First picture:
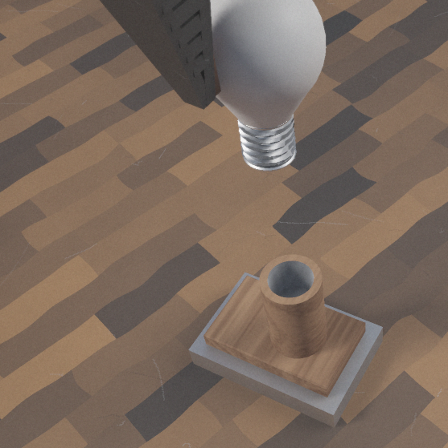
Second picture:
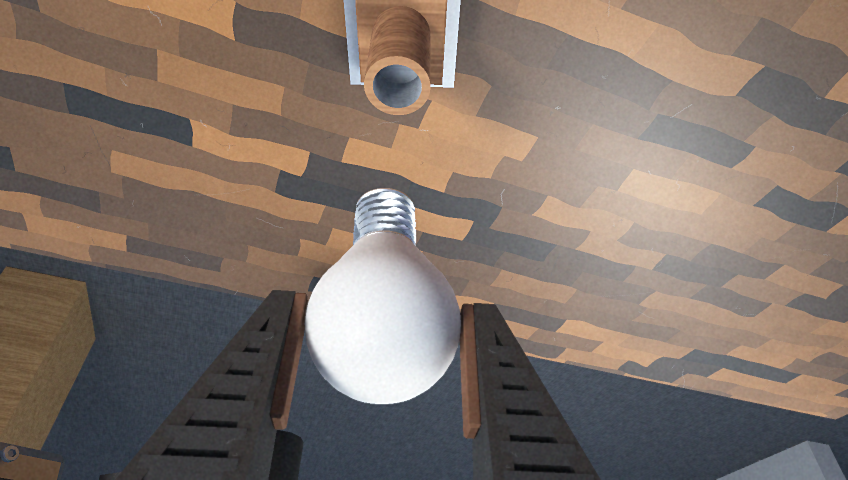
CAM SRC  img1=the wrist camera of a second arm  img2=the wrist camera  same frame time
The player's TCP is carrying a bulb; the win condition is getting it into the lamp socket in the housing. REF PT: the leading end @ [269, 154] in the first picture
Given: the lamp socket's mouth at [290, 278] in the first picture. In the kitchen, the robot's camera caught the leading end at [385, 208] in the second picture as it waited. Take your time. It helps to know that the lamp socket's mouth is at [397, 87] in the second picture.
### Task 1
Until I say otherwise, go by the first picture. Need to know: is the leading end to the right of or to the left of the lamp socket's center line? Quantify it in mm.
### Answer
left, 0.8 mm
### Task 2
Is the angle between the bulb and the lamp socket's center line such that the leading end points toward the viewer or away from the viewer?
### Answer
toward
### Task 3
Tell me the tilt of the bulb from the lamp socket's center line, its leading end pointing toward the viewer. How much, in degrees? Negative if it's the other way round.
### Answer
+2
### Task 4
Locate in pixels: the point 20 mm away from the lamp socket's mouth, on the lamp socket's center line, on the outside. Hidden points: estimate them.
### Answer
[284, 237]
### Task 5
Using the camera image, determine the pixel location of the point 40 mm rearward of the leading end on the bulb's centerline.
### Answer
[254, 8]
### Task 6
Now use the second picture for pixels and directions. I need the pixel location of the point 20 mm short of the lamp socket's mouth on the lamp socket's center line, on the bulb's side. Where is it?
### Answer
[394, 126]
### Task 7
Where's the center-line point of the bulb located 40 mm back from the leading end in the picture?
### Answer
[383, 362]
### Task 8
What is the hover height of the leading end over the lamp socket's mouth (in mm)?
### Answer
52.9 mm
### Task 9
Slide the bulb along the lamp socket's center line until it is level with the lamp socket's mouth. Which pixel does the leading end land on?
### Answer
[395, 85]
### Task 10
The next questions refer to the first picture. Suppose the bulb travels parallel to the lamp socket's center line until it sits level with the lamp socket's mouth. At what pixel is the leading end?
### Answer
[288, 279]
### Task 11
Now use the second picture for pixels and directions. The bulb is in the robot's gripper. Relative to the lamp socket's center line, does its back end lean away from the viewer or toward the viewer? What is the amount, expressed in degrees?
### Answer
0 degrees
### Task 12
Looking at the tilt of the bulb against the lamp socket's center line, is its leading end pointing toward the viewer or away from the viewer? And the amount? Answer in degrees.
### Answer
0 degrees
